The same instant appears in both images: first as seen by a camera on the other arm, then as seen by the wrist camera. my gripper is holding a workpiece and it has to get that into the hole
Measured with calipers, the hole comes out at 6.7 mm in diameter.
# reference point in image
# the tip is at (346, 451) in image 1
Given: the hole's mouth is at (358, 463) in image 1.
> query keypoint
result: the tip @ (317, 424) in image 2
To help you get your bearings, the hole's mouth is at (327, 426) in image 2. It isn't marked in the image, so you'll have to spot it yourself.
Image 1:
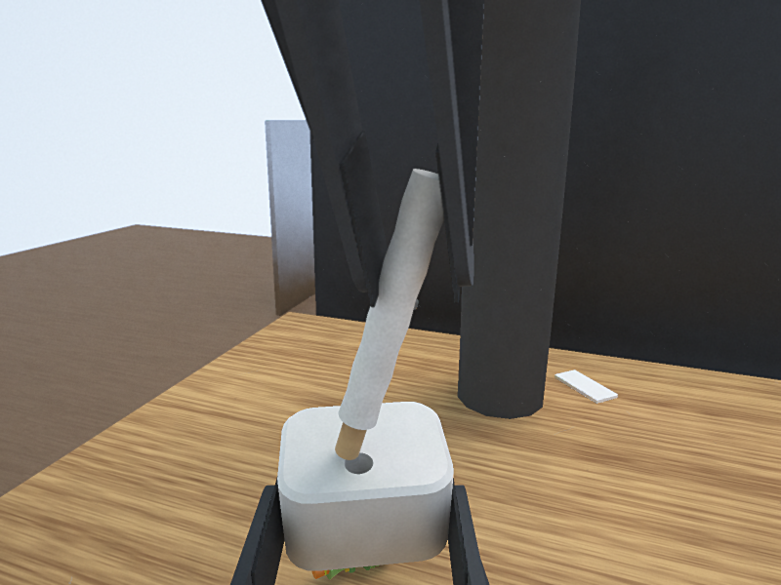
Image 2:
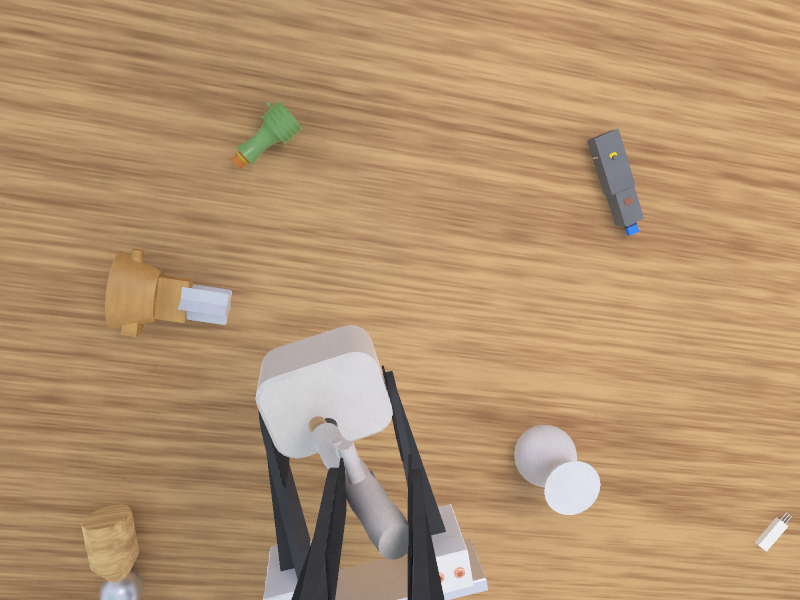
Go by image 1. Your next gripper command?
Tilt the workpiece's back end 16 deg to the left and 5 deg nearer to the camera, pivoting on its tip. Shift the workpiece 3 mm to the right and 3 mm nearer to the camera. Then slide it straight in.
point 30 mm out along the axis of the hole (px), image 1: (356, 356)
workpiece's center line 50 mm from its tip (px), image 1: (408, 258)
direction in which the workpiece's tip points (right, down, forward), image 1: [-0.28, 0.89, 0.35]
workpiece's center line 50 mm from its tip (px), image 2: (369, 501)
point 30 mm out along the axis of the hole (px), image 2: (330, 485)
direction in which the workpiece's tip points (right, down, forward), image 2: [-0.39, -0.17, 0.90]
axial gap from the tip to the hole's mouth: 1 mm
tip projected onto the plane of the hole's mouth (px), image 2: (317, 422)
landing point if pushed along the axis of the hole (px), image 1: (346, 455)
